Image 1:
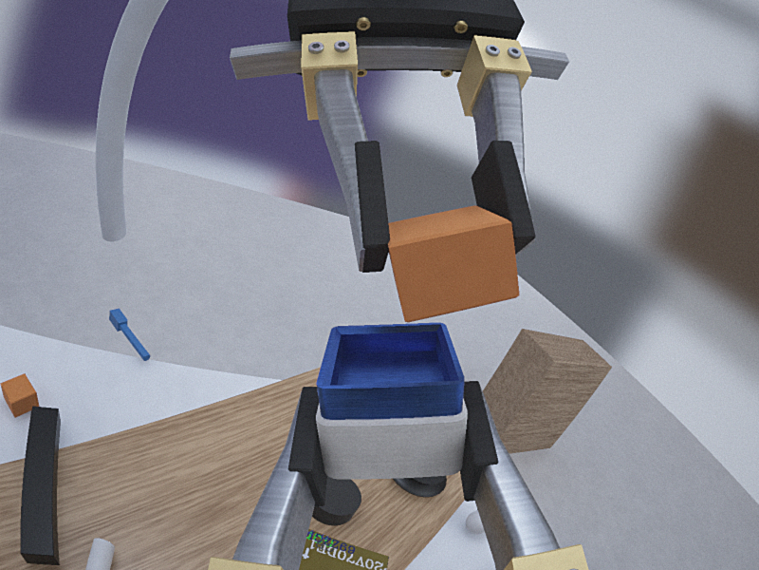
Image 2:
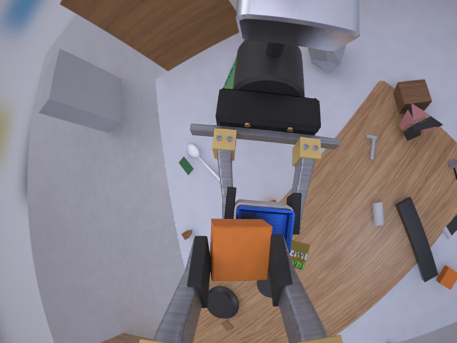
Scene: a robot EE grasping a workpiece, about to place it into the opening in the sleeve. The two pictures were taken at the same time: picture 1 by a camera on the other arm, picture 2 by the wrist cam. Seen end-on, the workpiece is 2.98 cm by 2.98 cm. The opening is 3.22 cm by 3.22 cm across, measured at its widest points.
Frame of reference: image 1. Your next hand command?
Tilt the workpiece's rear end 9.9° right, pivoting on its leading end. Roll it 2.6° clockwise, as seen from its rear end. Move the workpiece 18 mm left and 2 mm toward the camera. Then guide it straight in.
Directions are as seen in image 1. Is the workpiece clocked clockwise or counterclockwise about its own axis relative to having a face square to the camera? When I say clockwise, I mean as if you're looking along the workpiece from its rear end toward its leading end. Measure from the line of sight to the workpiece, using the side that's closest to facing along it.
counterclockwise
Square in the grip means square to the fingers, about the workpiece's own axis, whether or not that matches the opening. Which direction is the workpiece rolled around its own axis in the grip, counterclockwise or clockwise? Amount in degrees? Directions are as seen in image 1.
clockwise, 4.3°
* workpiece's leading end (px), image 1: (451, 291)
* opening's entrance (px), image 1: (389, 351)
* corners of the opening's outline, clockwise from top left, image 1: (340, 329), (436, 326), (451, 377), (329, 381)
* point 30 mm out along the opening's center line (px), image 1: (386, 252)
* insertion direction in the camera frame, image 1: [0.04, 0.95, 0.32]
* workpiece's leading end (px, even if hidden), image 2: (235, 243)
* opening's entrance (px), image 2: (263, 237)
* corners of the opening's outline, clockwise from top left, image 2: (241, 211), (290, 215), (283, 261), (236, 258)
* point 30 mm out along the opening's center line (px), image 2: (269, 251)
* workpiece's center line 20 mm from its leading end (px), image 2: (242, 255)
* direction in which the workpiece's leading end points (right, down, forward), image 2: [-0.14, 0.00, 0.99]
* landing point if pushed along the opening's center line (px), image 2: (236, 235)
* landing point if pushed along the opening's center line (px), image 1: (449, 348)
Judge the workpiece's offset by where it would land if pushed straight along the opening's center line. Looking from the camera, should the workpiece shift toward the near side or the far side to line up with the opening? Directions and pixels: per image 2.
Far side
